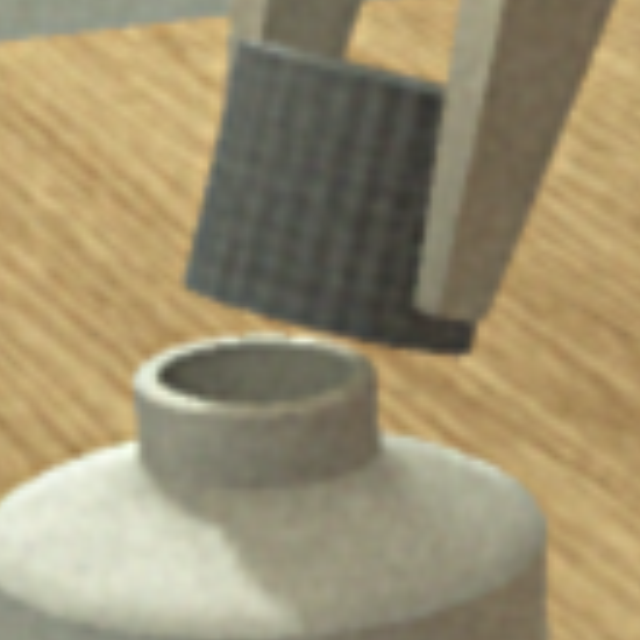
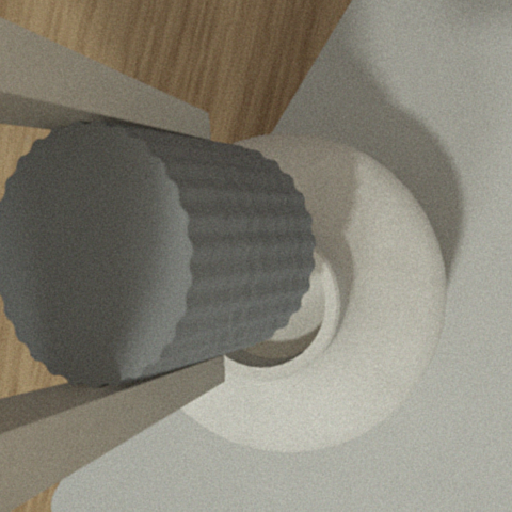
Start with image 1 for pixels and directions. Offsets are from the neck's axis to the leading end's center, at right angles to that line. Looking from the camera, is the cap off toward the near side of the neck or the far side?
Near side

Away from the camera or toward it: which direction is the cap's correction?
Away from the camera.

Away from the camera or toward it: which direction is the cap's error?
Toward the camera.

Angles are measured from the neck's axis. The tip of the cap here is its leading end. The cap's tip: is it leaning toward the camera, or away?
toward

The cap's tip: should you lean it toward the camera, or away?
away

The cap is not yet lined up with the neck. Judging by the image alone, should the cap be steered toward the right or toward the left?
Toward the left

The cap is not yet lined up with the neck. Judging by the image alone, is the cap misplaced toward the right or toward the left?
Toward the right

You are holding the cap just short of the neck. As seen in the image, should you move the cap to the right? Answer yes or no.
No

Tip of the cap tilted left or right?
Left

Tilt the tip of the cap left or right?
Right
